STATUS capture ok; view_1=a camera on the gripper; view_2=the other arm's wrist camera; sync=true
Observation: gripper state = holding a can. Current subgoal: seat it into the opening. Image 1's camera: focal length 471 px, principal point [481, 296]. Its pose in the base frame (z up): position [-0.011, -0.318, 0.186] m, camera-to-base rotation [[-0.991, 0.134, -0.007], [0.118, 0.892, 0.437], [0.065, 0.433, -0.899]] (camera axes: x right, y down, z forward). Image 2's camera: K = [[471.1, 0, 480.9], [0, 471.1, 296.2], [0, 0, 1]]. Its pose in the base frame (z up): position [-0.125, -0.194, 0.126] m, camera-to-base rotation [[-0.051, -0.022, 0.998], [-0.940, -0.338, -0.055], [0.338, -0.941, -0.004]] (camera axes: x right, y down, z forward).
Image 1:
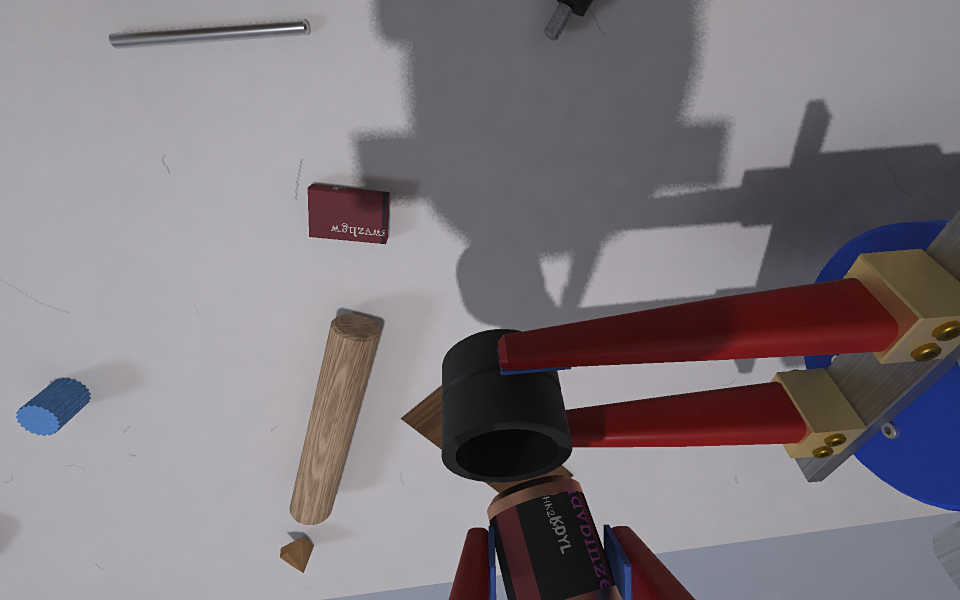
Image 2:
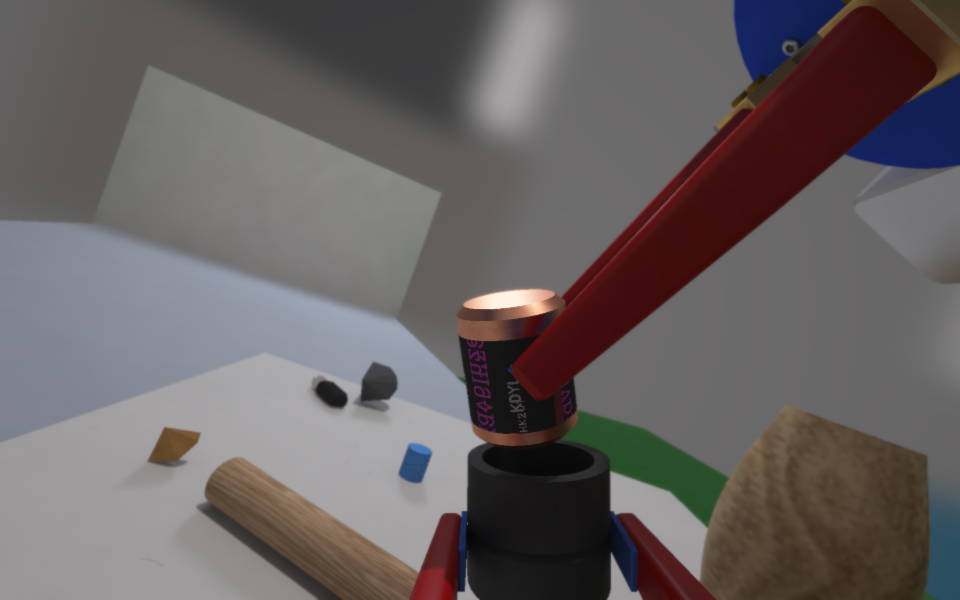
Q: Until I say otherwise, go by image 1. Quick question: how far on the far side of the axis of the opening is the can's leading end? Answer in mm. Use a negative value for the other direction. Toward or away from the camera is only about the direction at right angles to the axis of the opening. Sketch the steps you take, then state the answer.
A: Image 1: leading end at [531, 490], opening at [507, 455]
Image 2: leading end at [525, 428], opening at [537, 456]
Let g be the gap along the axis, d the offset away from image 1's camera, and s the offset to the right in image 1
s ≈ 5.2 mm
In image 1 it looks 9.0 mm out along the axis: 0.9 g + 0.43 d - 0.01 s = 9.0
In image 2 it looks -2.8 mm across the axis (right is positive): -0.98 d + 0.18 s = -2.8
Solving: g = 8.2 mm, d = 3.8 mm
Answer: 3.8

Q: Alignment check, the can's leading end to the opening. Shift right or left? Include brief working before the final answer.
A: Leading end at [531, 490], opening at [507, 455]
Gap along the axis ≈ 8.2 mm
Pushed straight in, it lands at [527, 459]
Its miss has a component of 19.7 px right
Scale that way ≈ 3.81 px/mm
Offset = 19.7 / 3.81 = 5.2 mm
Answer: Left

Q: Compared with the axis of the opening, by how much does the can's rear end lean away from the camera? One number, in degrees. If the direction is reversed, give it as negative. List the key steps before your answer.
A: If it were straight, the can would be seen about 68° from end-on
It's seen about 77° from end-on
Its rear end leans 77 - 68 = 9° farther from the camera, so its leading end points closer to the camera
Answer: 9

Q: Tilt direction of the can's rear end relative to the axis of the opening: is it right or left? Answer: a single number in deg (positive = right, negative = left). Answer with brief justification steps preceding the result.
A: Leading end at [531, 490]
20 mm back along its center line: [557, 579]
If it were straight, that would be at [542, 579]
The difference has a component of 15.6 px right
At about 4.44 px/mm, that's 15.6 / 4.44 = 3.5 mm
Its rear end leans asin(3.5 / 20) = 10° that way, so its leading end points left
Answer: 10
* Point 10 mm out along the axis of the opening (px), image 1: [510, 493]
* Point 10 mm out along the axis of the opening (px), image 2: [537, 414]
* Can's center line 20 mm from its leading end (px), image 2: [514, 344]
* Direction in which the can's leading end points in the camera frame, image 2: [0.13, 0.98, 0.16]
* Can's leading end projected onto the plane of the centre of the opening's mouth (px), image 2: [525, 463]

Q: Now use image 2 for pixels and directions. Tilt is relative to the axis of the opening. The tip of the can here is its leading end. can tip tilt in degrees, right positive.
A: 7

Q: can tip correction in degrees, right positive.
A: -7
